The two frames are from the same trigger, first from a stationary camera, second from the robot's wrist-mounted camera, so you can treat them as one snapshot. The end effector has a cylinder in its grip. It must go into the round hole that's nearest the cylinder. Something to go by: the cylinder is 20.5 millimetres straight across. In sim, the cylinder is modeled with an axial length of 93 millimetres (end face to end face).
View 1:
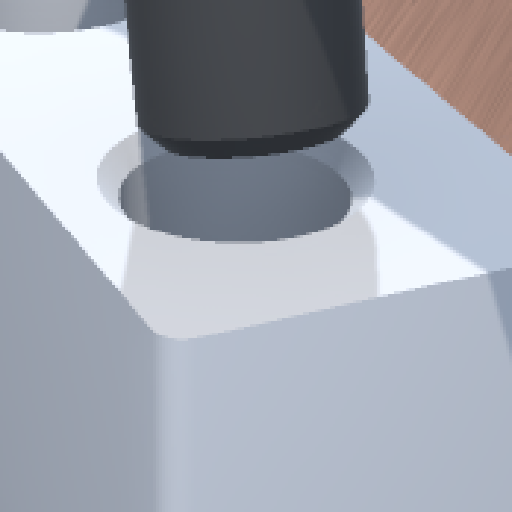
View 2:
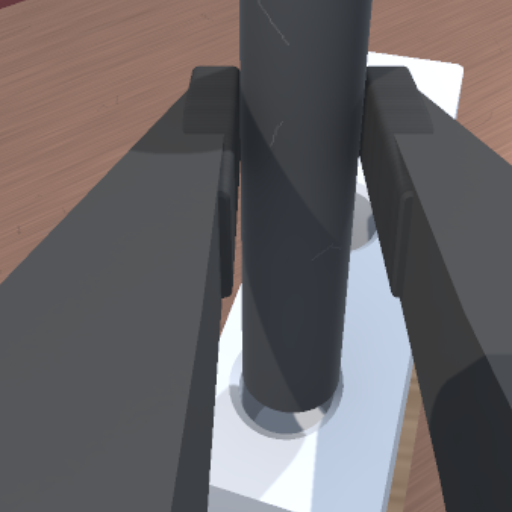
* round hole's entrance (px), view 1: [235, 176]
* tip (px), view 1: [254, 135]
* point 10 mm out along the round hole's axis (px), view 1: [237, 71]
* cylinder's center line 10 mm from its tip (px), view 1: [244, 20]
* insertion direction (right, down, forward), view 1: [-0.01, 0.78, 0.63]
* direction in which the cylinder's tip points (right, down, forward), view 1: [0.10, 0.90, 0.42]
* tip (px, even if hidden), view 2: [290, 377]
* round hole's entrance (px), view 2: [286, 381]
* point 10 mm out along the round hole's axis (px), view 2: [283, 359]
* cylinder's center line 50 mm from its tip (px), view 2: [298, 185]
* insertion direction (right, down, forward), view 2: [0.07, 0.72, 0.69]
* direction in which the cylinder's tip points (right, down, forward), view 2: [-0.01, 0.87, 0.49]
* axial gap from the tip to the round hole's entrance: 4.0 mm
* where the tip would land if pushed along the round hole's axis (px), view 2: [291, 386]
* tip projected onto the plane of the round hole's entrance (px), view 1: [253, 176]
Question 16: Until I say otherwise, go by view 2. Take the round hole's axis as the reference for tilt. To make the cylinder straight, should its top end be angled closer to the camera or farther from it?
It should be angled closer to the camera.
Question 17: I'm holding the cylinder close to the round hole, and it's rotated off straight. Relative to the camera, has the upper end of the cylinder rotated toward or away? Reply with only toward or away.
away
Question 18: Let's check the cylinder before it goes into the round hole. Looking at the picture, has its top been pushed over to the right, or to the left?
Right
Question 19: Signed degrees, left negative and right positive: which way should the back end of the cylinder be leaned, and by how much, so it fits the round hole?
-6°
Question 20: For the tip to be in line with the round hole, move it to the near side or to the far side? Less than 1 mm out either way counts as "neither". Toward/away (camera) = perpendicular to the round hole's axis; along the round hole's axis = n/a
far side
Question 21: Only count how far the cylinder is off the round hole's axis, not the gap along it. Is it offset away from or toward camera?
Toward
